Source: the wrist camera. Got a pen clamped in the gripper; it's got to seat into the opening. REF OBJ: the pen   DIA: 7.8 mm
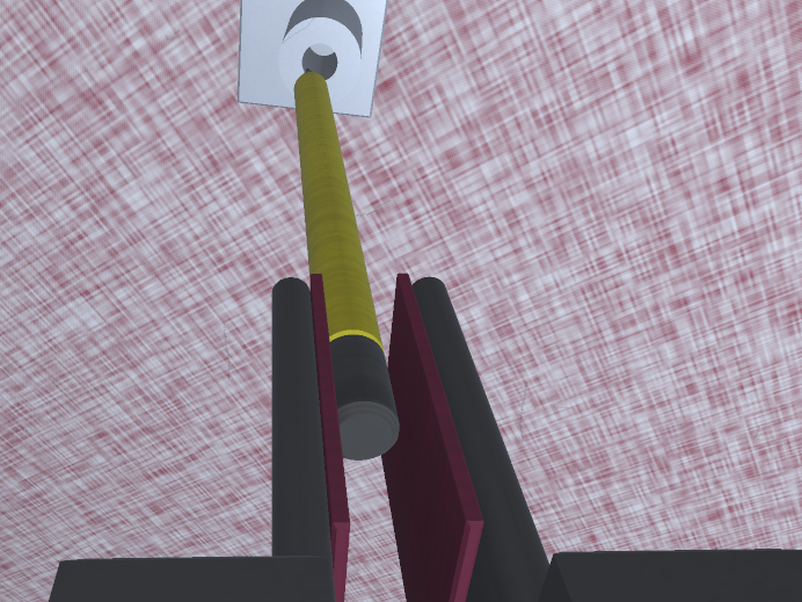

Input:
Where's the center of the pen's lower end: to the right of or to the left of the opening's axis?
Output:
Left

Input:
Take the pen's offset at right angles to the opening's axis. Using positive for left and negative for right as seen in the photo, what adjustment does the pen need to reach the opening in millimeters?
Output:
-2.6 mm
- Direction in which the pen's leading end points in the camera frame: [-0.03, -0.61, 0.79]
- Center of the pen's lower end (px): [307, 70]
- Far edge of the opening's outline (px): [316, 80]
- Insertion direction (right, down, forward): [0.08, -0.65, 0.76]

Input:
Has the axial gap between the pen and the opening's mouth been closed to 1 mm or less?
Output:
No
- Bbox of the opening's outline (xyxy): [301, 43, 337, 81]
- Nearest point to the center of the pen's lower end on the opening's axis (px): [318, 70]

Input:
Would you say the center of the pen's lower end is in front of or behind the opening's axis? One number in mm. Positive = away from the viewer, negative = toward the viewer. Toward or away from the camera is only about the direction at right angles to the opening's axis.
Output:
0.6

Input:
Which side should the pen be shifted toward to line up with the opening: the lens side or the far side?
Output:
the lens side

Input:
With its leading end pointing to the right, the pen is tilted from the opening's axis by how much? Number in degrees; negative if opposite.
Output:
-5
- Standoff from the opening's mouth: 6.1 mm

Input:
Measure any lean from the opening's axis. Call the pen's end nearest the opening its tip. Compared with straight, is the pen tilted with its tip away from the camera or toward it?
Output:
It's tilted with its tip away from the camera.
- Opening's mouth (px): [319, 62]
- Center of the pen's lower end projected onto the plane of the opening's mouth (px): [309, 62]
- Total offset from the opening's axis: 2.6 mm
